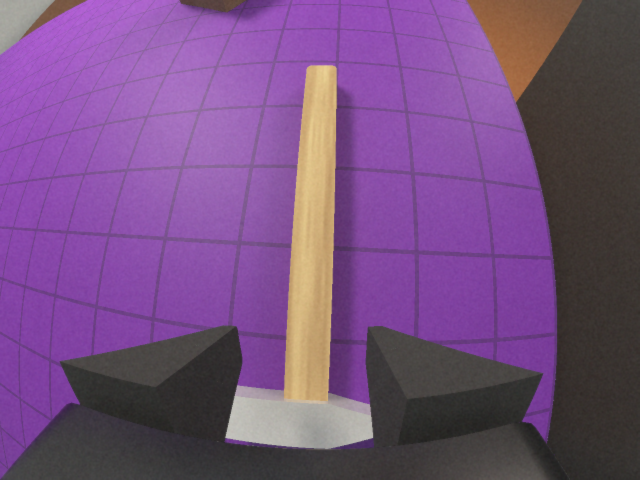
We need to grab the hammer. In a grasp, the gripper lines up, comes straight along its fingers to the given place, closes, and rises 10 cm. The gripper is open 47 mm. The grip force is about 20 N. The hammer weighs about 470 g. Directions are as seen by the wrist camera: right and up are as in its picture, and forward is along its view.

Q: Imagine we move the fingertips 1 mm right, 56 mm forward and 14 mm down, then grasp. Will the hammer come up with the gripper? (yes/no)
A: yes

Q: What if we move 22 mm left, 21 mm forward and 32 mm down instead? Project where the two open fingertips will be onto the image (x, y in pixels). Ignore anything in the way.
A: (212, 386) and (309, 392)
